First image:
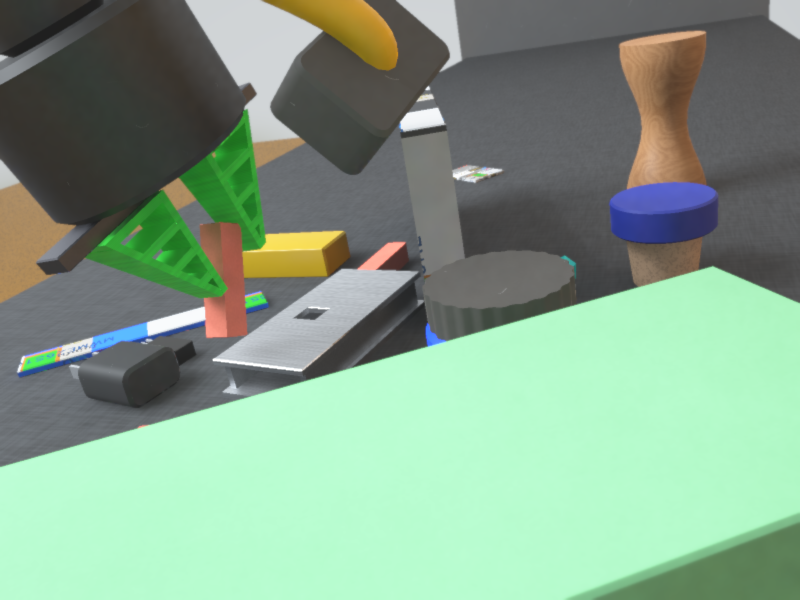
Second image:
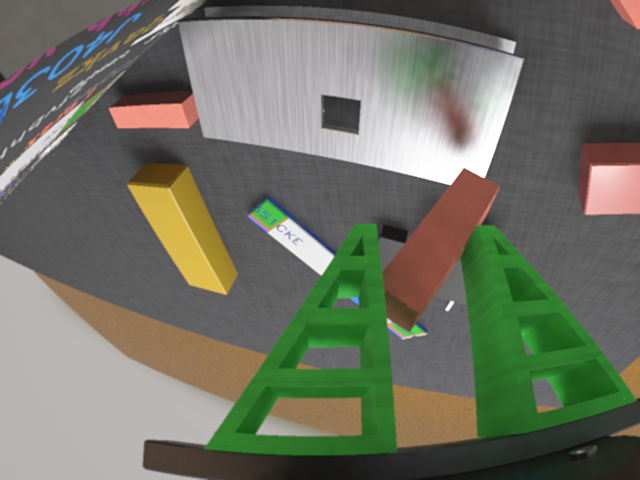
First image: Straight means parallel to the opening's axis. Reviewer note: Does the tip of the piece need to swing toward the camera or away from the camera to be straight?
The tip needs to swing 19° away from the camera.
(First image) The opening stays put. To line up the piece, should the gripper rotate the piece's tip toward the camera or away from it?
Rotate the tip 19° away from the camera.
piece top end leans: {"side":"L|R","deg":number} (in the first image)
{"side":"R","deg":11}
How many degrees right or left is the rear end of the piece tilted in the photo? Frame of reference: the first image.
11° right.
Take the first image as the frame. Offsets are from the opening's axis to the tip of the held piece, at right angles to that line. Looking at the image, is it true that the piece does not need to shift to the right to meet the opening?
No
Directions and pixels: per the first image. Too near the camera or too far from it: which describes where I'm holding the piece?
Too near the camera.
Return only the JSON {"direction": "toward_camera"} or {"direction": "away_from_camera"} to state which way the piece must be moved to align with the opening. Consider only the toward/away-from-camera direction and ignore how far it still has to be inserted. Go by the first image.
{"direction": "away_from_camera"}
